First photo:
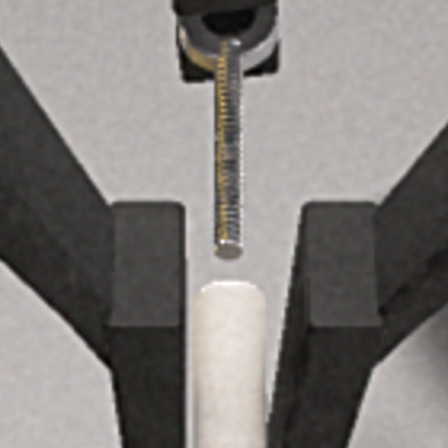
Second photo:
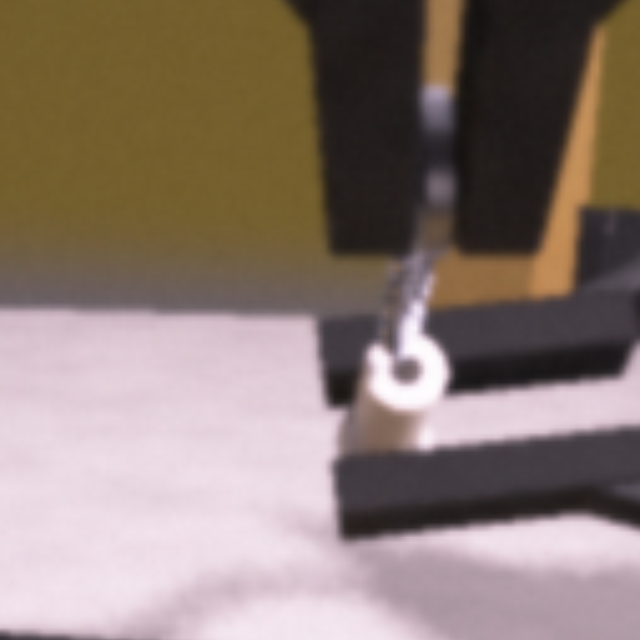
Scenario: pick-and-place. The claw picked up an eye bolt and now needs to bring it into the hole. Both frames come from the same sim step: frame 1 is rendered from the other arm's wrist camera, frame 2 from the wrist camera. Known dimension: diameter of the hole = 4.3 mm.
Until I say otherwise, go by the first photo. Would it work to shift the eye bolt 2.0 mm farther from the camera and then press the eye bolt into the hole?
Not yet. That move goes the wrong way. Move the eye bolt 2.0 mm closer to the camera. Then slide it straight in.
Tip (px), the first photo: x=228, y=252
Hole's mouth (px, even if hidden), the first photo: x=229, y=300
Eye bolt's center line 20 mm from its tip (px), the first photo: x=228, y=115
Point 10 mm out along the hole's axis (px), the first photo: x=228, y=226
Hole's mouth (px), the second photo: x=405, y=369
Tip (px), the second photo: x=395, y=342
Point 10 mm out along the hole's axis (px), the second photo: x=417, y=333
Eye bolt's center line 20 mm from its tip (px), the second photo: x=414, y=254
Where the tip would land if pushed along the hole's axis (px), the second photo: x=387, y=370
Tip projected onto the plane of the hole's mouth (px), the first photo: x=229, y=308

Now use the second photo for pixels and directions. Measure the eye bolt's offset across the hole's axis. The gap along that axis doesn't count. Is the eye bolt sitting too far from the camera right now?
No

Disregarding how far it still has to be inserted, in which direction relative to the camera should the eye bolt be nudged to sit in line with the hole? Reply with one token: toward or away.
away
